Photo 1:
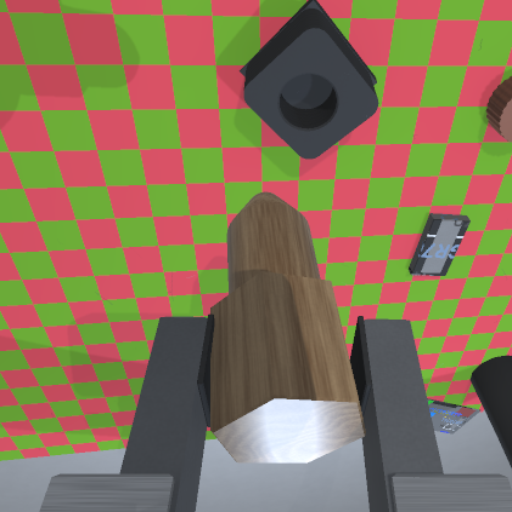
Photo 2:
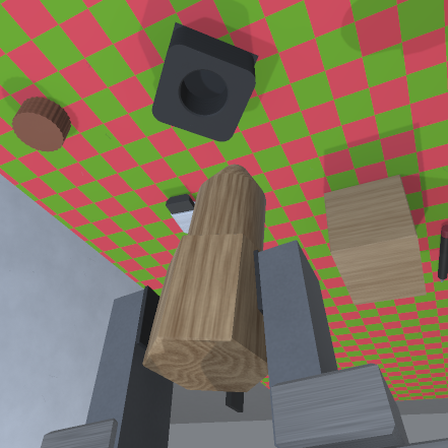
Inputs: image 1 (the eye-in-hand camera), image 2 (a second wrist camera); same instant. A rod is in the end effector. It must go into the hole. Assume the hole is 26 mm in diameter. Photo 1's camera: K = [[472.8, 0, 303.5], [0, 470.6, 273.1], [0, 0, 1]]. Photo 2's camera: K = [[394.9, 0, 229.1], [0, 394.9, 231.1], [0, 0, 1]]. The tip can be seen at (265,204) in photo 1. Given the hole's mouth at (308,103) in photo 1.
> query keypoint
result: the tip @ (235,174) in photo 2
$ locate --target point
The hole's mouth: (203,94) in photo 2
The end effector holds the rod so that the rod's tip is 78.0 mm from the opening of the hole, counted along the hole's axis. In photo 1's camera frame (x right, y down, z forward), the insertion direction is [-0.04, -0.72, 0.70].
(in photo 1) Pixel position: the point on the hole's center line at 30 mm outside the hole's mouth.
(311,137)
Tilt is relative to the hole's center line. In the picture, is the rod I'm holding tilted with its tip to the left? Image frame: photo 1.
Yes
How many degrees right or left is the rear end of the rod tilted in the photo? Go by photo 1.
5° right.
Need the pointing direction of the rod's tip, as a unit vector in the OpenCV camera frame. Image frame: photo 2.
[0.10, -0.73, 0.68]
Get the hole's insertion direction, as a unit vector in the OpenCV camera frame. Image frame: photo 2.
[0.01, -0.72, 0.70]
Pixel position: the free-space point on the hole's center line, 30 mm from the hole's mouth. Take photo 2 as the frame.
(200,123)
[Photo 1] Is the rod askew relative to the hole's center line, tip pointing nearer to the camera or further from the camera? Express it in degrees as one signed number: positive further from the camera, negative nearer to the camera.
-1
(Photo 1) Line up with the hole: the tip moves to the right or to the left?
Right
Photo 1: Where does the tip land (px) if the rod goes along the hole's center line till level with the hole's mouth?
(267,97)
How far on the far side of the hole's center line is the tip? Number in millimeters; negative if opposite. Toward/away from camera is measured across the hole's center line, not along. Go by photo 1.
-3.4
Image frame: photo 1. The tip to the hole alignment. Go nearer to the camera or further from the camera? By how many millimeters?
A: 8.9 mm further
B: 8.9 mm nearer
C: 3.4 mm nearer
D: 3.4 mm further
D
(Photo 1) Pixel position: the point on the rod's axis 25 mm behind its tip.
(271,257)
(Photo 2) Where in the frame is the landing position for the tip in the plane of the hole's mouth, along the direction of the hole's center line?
(235,84)
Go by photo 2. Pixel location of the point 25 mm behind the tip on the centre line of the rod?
(228,219)
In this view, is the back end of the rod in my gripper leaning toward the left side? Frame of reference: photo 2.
Yes
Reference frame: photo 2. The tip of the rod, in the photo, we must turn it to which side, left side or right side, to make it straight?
left
